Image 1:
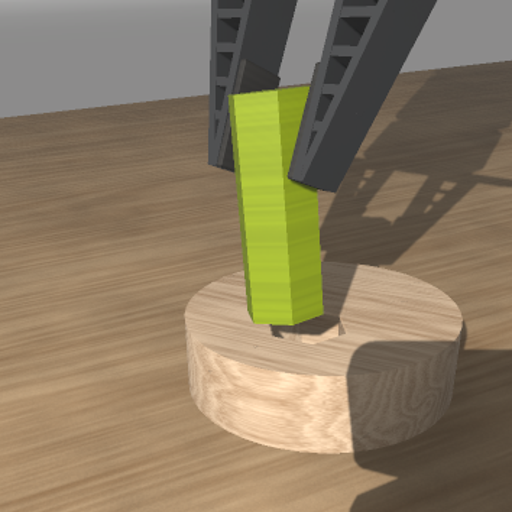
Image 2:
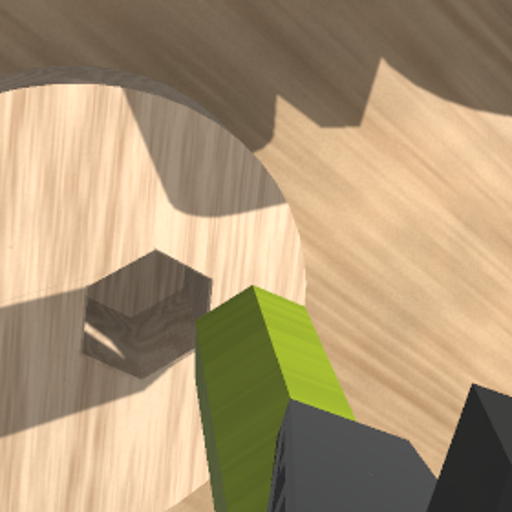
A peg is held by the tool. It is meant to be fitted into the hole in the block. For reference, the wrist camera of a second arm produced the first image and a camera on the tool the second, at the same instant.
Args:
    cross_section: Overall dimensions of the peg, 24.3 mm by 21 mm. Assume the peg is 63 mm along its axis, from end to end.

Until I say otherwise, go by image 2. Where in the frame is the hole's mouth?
(148, 316)
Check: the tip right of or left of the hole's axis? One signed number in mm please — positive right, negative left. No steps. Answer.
+16
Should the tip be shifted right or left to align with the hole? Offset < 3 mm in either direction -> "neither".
left
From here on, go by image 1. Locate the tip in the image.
(284, 312)
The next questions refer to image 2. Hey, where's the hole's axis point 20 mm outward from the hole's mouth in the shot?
(161, 374)
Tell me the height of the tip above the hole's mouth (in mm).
12 mm
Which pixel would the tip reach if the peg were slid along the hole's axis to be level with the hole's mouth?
(235, 311)
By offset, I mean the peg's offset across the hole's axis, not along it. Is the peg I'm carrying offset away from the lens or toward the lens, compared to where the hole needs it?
It's offset away from the lens.
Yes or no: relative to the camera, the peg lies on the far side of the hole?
Yes
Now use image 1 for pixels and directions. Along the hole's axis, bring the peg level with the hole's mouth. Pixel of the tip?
(284, 347)
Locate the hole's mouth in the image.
(307, 325)
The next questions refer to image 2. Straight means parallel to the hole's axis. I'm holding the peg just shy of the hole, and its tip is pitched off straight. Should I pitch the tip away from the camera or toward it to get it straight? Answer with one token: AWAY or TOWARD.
AWAY
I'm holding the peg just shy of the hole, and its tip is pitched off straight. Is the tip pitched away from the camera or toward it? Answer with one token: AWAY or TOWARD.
TOWARD
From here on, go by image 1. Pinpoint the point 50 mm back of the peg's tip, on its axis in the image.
(272, 142)
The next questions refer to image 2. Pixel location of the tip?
(250, 341)
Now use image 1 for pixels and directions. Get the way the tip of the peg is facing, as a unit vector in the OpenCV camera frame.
[0.11, 0.92, 0.37]
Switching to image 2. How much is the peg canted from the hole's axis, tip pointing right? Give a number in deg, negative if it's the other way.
+6.1
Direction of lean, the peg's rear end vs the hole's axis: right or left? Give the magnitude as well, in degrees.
left, 6.1 deg
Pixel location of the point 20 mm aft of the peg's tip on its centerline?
(272, 418)
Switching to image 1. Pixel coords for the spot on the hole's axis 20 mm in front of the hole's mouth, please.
(308, 268)
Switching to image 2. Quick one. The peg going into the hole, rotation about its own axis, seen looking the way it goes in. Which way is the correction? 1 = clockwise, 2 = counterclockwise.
1
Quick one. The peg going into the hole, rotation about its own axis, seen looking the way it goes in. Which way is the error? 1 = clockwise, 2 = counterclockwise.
2
